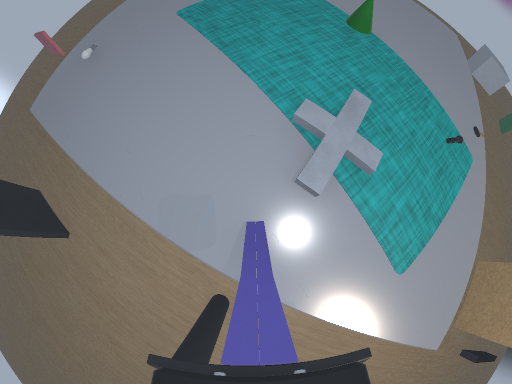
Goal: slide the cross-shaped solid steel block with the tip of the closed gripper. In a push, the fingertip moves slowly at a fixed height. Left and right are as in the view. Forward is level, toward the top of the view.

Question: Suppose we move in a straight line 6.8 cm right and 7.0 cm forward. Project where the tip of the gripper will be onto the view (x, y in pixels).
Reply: (327, 149)

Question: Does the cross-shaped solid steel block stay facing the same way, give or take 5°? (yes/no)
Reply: yes

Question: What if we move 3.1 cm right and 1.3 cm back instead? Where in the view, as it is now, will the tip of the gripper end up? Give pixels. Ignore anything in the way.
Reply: (291, 240)

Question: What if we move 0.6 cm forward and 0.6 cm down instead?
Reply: (255, 218)

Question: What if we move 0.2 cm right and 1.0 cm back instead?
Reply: (257, 237)

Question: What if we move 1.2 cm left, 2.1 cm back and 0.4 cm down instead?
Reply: (241, 249)

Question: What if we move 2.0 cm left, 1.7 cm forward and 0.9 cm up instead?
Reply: (230, 204)

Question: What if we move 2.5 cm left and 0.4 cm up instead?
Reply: (224, 225)
